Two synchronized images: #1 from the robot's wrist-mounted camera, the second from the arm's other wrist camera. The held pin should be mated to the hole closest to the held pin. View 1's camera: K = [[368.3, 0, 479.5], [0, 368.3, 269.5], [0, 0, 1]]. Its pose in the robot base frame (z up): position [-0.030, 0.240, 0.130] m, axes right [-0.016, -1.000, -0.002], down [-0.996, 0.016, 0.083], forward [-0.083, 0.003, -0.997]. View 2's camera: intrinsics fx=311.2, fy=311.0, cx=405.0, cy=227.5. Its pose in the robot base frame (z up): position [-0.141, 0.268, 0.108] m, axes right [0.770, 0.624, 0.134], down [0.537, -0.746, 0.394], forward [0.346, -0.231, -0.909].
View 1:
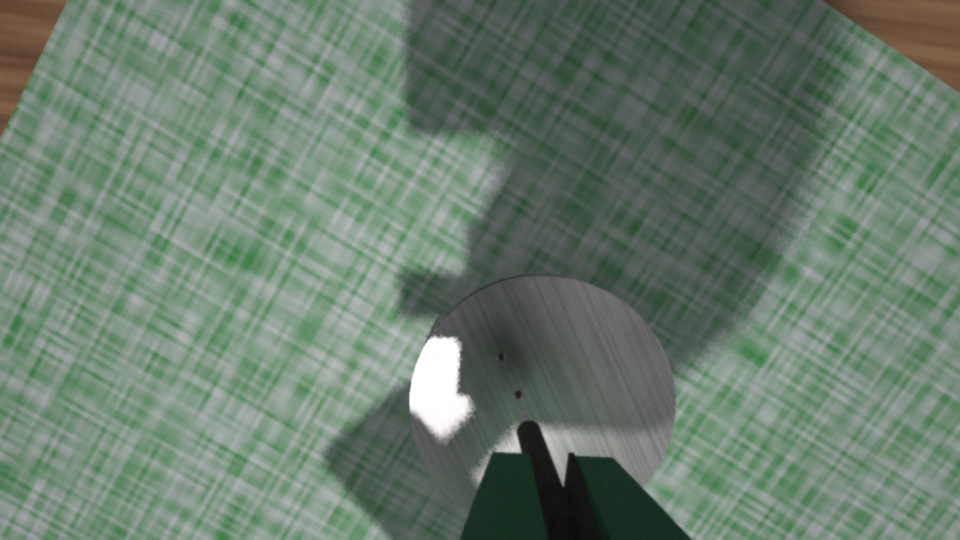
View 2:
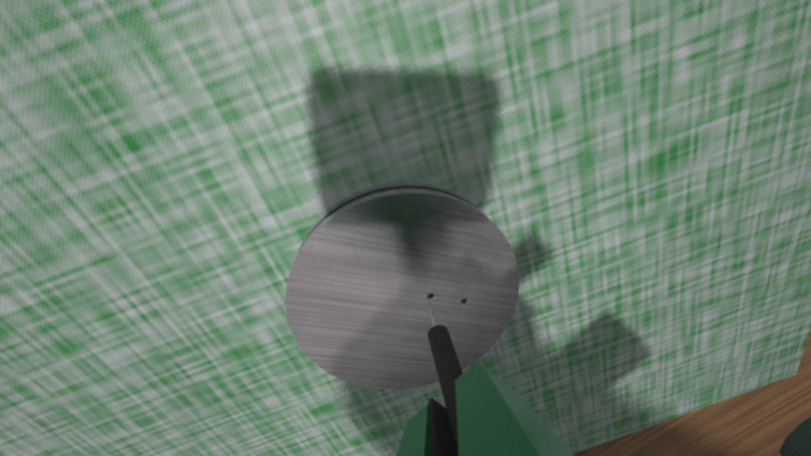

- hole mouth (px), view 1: [518, 394]
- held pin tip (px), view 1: [521, 407]
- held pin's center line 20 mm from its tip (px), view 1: [531, 442]
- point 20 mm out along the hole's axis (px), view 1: [526, 425]
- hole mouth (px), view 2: [430, 296]
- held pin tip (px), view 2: [428, 302]
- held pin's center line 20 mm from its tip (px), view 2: [441, 345]
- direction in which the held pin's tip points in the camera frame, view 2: [-0.13, -0.43, 0.90]
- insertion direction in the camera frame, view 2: [-0.13, -0.39, 0.91]
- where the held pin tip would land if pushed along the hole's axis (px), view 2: [426, 294]
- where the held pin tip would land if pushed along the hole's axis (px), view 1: [519, 401]

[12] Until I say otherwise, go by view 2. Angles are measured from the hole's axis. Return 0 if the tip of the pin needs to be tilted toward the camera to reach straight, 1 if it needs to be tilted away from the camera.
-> 1

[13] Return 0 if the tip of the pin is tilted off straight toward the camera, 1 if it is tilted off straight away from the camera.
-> 0

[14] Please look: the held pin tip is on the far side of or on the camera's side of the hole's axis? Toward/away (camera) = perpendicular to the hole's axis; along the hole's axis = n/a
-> camera's side

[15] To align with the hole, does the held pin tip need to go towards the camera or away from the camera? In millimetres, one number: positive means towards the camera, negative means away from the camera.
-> -1.7
